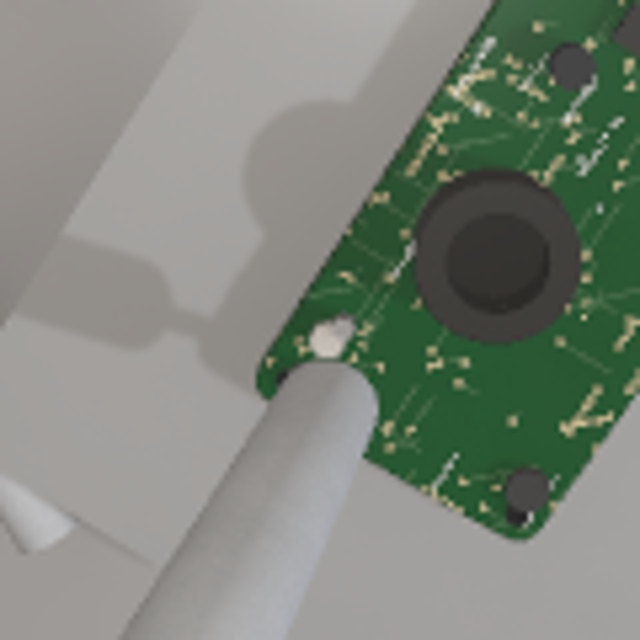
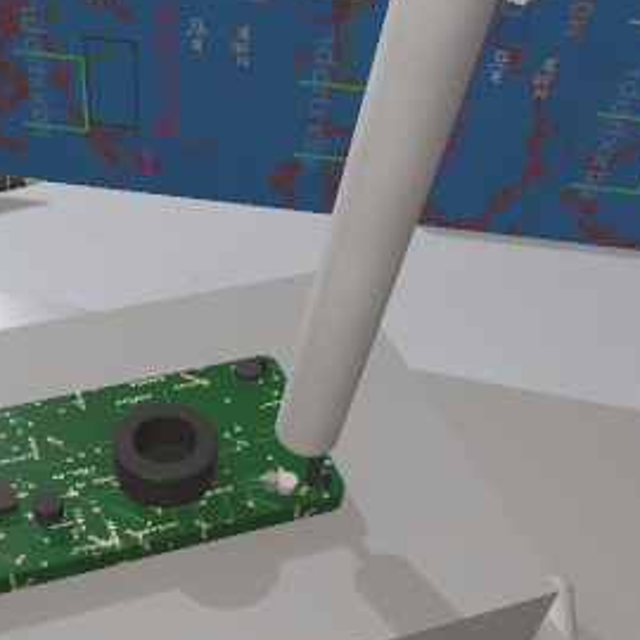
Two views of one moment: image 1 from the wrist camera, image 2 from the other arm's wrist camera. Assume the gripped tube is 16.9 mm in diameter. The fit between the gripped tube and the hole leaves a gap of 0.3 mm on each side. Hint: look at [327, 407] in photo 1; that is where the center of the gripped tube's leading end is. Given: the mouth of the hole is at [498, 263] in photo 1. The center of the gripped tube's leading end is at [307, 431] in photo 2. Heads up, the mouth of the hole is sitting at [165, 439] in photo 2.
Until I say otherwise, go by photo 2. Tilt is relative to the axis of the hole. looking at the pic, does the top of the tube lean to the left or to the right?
right

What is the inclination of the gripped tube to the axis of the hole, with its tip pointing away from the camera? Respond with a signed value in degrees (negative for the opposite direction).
4

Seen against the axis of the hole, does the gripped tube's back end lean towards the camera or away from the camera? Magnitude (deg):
4° towards

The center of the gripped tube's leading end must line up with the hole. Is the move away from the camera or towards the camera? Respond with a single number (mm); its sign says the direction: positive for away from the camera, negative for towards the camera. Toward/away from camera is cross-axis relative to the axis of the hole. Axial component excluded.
-3.5

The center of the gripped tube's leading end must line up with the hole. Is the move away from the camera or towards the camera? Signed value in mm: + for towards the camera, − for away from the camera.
3.5
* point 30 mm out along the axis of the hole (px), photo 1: [510, 313]
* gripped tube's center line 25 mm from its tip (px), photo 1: [300, 459]
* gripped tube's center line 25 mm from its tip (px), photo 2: [328, 363]
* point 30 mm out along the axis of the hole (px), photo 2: [163, 350]
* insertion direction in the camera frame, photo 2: [-0.04, 0.61, 0.79]
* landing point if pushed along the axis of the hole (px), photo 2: [305, 438]
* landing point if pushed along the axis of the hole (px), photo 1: [328, 401]

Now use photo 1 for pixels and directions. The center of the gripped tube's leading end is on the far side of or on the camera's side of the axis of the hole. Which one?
far side
